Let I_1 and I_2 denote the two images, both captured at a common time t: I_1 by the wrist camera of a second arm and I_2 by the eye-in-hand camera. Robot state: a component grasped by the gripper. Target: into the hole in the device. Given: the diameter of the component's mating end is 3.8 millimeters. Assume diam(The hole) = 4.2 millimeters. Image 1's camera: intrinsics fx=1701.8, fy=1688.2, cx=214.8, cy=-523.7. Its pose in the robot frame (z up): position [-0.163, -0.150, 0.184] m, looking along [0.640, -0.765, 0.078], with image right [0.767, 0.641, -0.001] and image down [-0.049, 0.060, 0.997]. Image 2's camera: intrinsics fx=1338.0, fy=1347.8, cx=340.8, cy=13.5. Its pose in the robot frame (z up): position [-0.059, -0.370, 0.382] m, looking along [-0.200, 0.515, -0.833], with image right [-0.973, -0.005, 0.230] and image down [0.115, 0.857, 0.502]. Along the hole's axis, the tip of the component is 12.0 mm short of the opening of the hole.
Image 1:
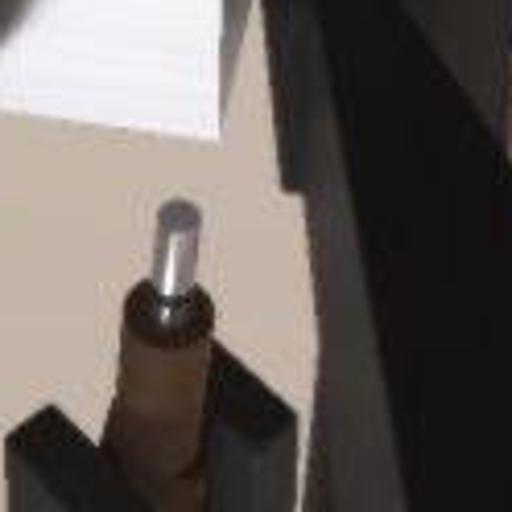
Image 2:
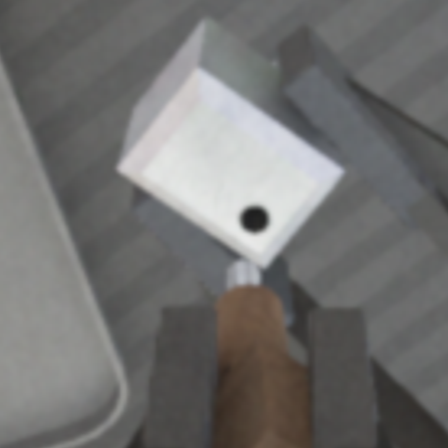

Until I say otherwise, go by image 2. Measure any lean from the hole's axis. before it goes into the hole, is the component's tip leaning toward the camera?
no

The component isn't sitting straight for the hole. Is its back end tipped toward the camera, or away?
Toward

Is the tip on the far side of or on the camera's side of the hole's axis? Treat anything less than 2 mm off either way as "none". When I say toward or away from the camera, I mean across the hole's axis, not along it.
none

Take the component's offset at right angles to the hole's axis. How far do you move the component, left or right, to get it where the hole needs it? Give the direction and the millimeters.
1.1 mm right

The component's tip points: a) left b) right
a
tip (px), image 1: (179, 215)
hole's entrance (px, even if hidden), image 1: (158, 101)
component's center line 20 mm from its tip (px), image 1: (160, 389)
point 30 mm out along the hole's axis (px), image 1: (157, 367)
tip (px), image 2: (243, 273)
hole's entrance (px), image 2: (254, 219)
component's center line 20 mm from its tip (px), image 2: (252, 356)
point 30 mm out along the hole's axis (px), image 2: (250, 341)
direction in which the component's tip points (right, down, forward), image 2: [-0.12, -0.26, 0.96]
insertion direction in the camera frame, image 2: [-0.05, -0.30, 0.95]
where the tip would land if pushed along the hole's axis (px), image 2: (245, 229)
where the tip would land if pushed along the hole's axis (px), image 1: (180, 103)
